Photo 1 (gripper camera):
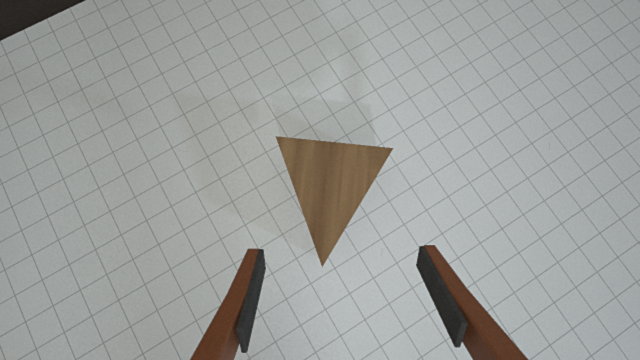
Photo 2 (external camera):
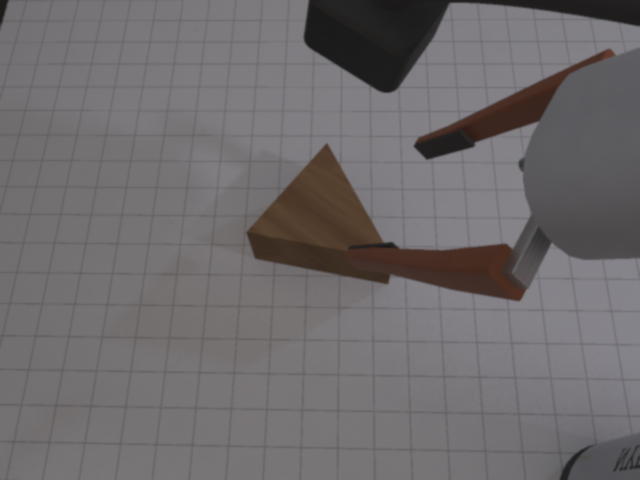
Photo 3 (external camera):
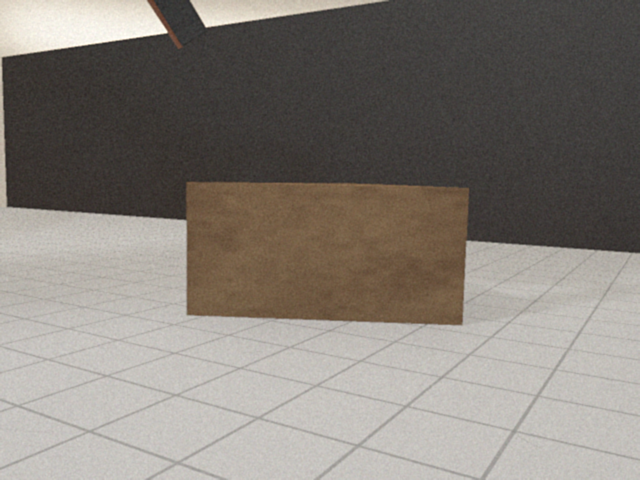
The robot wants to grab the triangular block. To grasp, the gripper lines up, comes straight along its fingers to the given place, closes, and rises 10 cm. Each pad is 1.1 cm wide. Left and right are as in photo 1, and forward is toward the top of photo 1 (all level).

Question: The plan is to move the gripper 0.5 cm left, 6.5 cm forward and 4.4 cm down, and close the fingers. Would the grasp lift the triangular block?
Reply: No
